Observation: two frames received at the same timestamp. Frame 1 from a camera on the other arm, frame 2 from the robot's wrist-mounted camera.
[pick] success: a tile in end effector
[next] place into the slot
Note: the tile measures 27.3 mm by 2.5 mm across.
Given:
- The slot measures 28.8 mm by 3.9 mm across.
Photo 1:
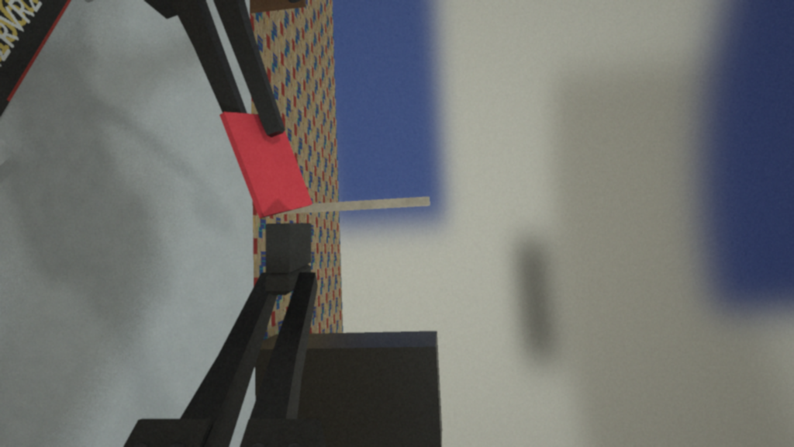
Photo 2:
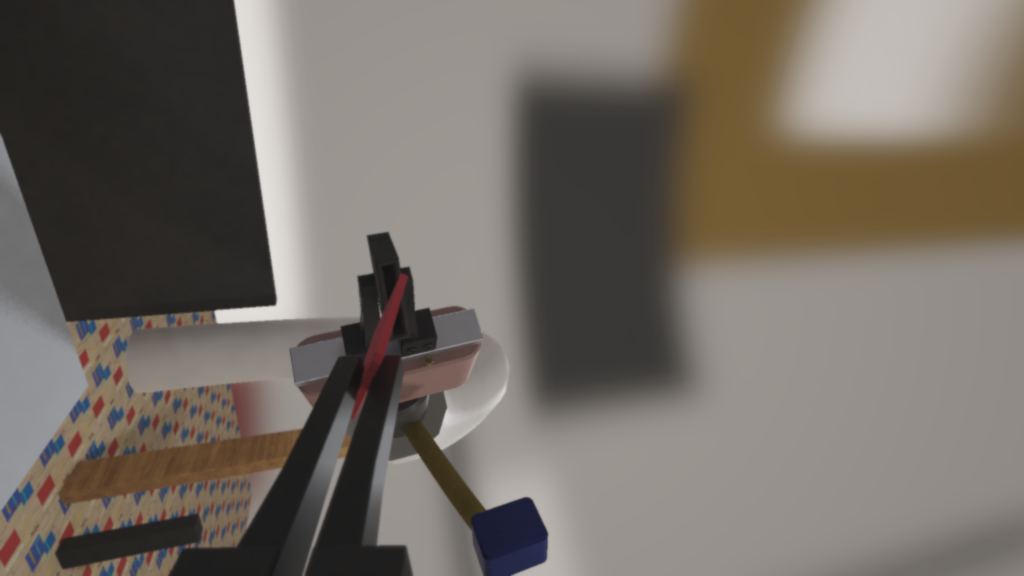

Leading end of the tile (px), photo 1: (288, 210)
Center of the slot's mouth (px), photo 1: (291, 223)
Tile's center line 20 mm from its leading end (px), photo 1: (269, 160)
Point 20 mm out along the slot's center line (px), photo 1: (290, 169)
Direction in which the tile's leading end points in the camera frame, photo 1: [0.35, 0.94, 0.05]
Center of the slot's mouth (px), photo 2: (393, 302)
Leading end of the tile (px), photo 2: (390, 305)
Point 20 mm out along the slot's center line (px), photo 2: (404, 334)
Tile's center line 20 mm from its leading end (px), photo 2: (378, 344)
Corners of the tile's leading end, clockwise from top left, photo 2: (401, 272), (408, 275), (381, 335), (374, 332)
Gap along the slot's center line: 4.7 mm
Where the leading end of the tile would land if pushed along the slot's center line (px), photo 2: (388, 298)
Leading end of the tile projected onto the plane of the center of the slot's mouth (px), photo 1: (288, 223)

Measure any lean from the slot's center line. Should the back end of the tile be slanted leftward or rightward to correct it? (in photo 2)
It should be slanted rightward.

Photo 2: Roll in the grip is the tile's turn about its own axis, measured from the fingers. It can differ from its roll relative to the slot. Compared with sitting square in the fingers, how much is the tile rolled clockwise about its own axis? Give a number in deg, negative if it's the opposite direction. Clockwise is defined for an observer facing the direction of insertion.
+27.0

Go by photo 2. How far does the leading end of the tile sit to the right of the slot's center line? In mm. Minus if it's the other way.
-1.3

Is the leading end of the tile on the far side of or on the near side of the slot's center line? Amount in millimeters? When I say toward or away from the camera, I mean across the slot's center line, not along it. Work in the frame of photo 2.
2.2 mm to the near side

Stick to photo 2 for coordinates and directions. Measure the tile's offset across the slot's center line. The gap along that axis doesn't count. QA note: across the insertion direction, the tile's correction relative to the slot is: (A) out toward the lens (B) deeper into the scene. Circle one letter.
B

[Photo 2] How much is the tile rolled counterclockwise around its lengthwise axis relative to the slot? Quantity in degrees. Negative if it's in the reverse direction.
-27.0

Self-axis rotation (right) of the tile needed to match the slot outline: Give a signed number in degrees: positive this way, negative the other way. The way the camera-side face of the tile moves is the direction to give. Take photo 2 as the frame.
-27.0

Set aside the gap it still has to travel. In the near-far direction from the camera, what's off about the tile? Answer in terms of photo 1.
It's too far from the camera.

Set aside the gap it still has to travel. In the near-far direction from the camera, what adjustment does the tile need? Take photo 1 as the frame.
Move it nearer the camera.
